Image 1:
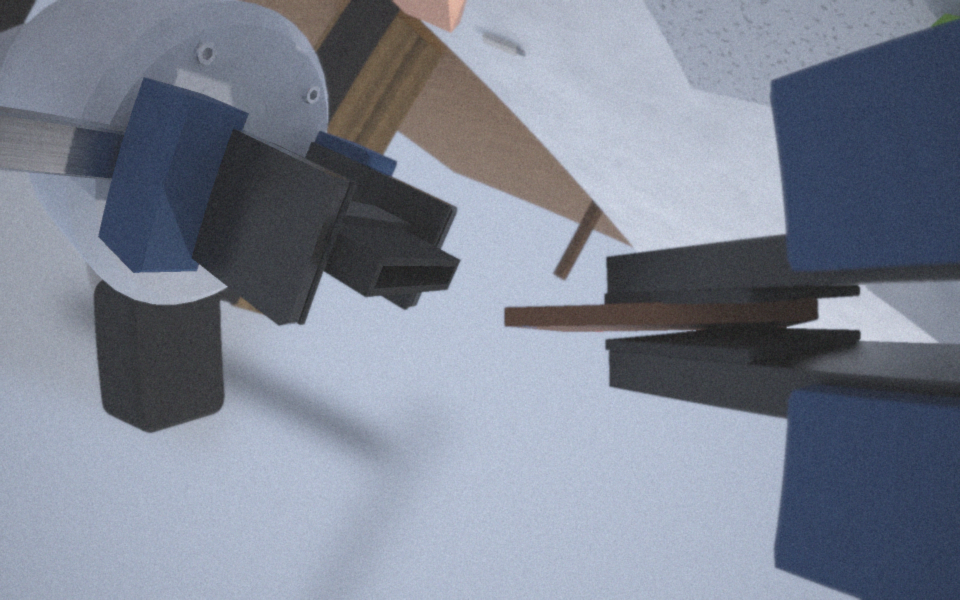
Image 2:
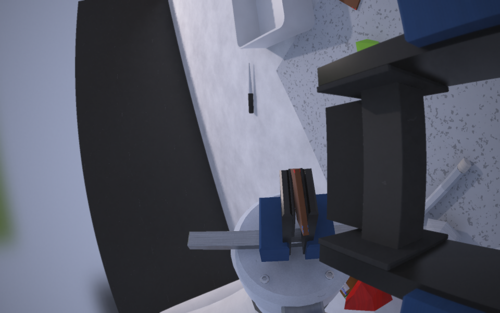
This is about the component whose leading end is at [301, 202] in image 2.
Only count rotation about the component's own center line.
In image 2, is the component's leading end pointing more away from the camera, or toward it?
toward

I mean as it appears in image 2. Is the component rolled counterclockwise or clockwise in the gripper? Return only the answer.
counterclockwise
